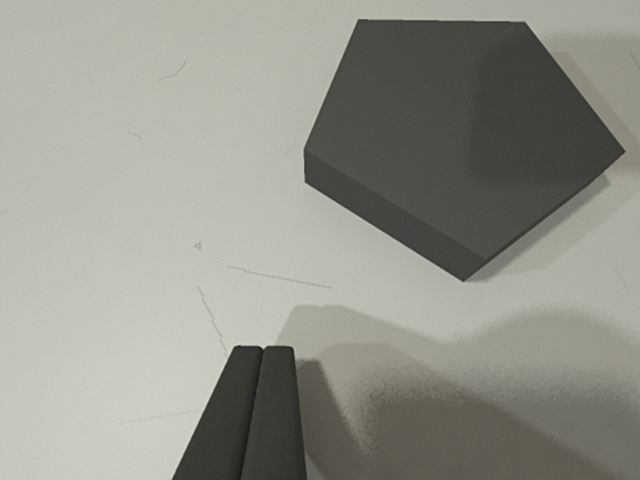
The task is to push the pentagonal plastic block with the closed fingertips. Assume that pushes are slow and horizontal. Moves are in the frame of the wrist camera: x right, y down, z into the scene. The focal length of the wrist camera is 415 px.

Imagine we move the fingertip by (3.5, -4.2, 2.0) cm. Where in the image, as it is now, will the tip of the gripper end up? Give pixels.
(411, 183)

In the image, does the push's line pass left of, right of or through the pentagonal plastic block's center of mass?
Through it

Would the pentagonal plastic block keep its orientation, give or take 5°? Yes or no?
Yes

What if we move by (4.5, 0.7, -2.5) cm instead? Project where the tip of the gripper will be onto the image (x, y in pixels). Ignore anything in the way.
(543, 470)
